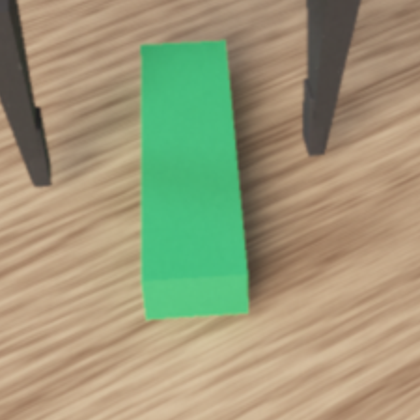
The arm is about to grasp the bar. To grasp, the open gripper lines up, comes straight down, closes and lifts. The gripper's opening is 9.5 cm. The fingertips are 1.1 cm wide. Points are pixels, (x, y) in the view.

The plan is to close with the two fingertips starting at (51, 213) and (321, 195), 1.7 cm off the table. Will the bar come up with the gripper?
Yes
